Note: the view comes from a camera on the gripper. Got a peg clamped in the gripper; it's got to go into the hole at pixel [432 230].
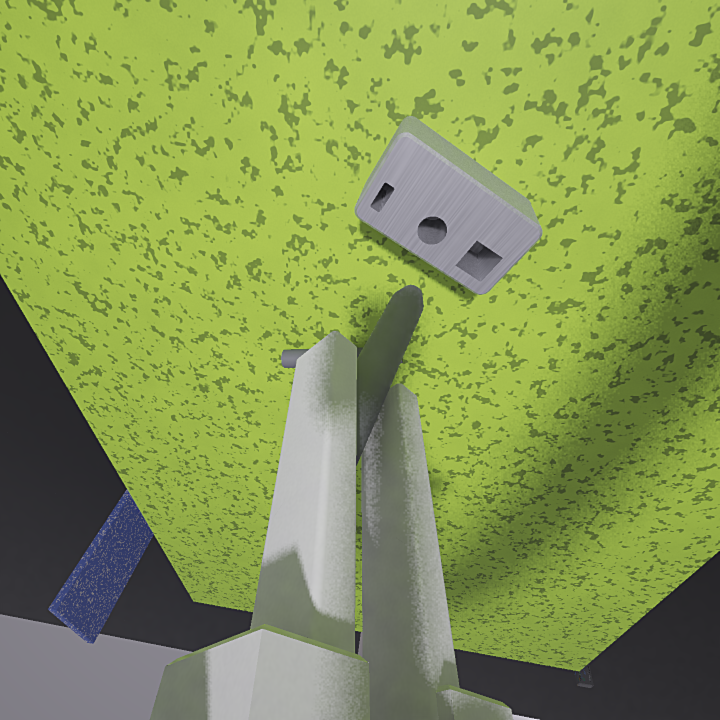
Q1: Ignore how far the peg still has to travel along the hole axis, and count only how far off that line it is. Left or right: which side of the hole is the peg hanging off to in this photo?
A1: left

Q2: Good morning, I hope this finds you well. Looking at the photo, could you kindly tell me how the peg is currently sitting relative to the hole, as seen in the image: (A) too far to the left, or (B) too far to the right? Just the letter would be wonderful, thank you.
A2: A

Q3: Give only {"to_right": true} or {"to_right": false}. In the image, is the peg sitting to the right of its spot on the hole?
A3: {"to_right": false}

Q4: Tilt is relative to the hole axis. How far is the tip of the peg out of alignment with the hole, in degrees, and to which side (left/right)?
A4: 10 degrees, right

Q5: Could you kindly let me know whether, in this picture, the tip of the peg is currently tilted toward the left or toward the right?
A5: The tip is tilted toward the right.

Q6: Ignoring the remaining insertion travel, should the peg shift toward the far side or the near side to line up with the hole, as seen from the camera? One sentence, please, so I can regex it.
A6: It should shift toward the near side.
